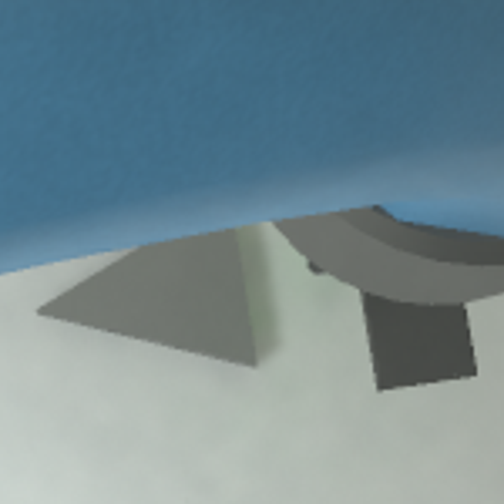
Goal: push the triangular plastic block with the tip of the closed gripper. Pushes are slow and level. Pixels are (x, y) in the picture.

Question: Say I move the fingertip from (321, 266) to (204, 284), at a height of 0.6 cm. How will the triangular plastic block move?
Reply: It slides along with almost no turn.
